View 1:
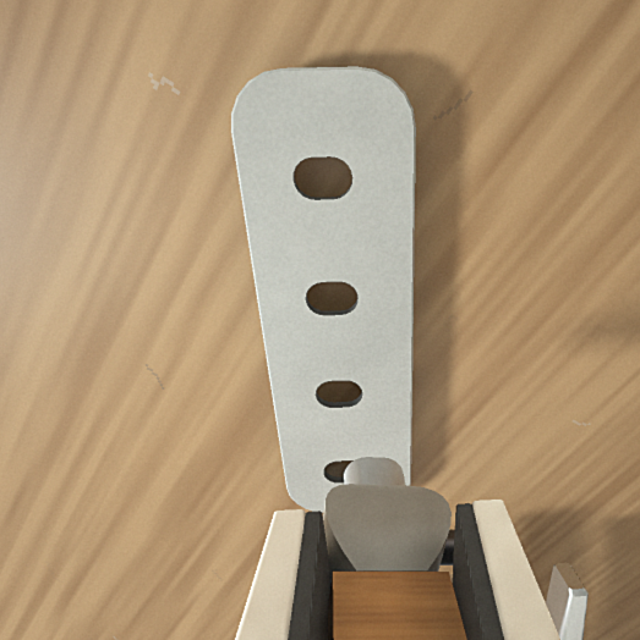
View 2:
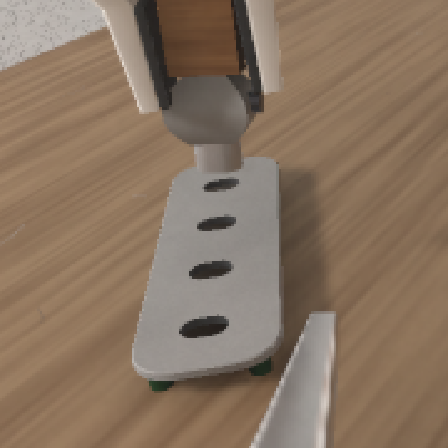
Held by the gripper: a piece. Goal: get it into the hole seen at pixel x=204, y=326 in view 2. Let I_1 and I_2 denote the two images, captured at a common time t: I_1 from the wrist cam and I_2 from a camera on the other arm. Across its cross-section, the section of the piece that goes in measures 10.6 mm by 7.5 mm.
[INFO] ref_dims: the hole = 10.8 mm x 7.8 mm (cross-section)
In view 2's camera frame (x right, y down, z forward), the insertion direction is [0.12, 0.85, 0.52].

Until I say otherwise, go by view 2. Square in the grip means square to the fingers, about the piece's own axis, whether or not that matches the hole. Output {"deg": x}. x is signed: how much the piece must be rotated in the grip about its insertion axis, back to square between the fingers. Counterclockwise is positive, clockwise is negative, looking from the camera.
{"deg": 11}

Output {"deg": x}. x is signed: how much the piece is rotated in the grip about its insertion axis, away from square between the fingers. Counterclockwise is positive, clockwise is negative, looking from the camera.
{"deg": -11}

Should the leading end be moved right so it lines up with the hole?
No

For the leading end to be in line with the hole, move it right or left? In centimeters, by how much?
1.17 cm left

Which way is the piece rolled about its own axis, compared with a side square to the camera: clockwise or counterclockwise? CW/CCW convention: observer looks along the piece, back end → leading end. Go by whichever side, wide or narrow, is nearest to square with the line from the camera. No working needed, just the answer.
Clockwise

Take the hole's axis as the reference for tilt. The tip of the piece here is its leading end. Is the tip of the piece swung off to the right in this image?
No.

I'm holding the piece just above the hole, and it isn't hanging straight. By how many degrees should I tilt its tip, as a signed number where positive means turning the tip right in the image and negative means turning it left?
5°

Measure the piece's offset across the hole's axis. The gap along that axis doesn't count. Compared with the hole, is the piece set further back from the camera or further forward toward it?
Further back

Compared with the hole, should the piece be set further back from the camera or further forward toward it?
Further forward

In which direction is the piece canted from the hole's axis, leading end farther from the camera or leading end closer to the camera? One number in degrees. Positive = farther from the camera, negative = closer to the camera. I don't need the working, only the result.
-4

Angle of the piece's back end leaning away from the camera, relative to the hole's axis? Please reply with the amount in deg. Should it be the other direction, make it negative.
4

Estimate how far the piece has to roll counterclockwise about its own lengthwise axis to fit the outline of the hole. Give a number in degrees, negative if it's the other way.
10

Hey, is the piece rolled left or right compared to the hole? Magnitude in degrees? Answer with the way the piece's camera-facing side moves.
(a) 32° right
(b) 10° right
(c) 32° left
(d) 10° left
d
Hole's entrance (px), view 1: (344, 472)
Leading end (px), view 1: (373, 473)
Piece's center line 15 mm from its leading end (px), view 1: (382, 546)
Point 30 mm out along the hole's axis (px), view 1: (339, 594)
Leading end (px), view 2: (220, 167)
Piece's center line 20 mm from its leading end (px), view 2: (208, 80)
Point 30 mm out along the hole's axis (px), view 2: (171, 202)
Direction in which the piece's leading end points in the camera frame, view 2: [0.05, 0.90, 0.44]
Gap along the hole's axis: 2.49 cm
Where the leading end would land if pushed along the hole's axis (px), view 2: (241, 261)
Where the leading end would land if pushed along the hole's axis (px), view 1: (371, 386)
